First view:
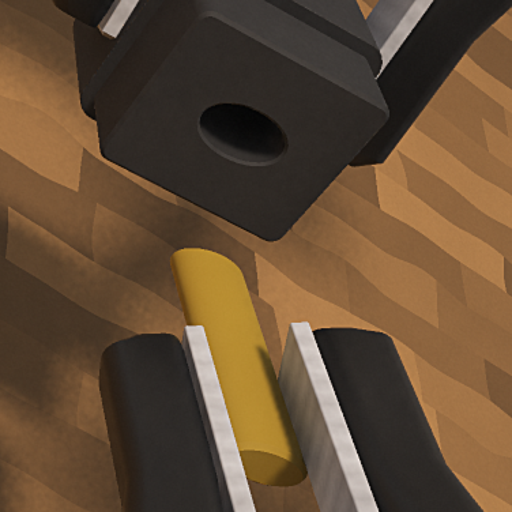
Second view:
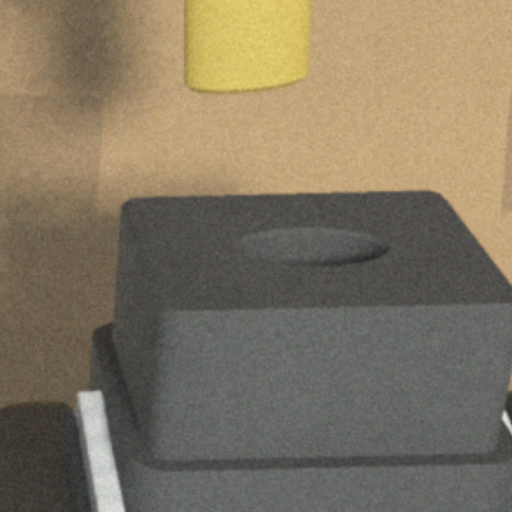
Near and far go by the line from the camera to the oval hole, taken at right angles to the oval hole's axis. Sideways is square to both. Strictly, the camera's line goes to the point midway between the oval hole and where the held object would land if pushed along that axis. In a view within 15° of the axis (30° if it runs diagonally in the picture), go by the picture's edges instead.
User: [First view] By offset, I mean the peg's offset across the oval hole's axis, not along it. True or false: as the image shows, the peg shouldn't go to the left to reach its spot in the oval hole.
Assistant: True
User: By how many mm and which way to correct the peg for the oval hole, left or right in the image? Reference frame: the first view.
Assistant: 7 mm right
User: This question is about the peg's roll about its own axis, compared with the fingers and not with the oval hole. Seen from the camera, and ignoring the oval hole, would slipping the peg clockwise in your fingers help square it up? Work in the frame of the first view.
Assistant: No
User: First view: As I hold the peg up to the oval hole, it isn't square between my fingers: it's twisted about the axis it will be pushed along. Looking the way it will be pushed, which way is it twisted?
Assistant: Clockwise
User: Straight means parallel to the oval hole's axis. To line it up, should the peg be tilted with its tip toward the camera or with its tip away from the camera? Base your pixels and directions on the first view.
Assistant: Tilt it 3° with its tip away from the camera.
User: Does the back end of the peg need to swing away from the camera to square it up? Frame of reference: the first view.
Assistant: No
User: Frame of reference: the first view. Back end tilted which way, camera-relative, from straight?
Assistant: Away from the camera.
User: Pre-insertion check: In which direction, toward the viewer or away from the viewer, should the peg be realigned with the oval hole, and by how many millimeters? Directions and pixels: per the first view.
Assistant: Toward the viewer, 10 mm
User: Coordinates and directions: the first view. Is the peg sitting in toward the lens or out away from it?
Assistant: out
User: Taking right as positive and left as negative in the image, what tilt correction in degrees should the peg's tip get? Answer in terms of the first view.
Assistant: 3°
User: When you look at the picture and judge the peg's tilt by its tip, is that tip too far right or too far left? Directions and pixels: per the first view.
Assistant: The tip is too far left.
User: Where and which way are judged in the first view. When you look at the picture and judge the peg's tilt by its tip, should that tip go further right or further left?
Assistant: The tip should go further right.
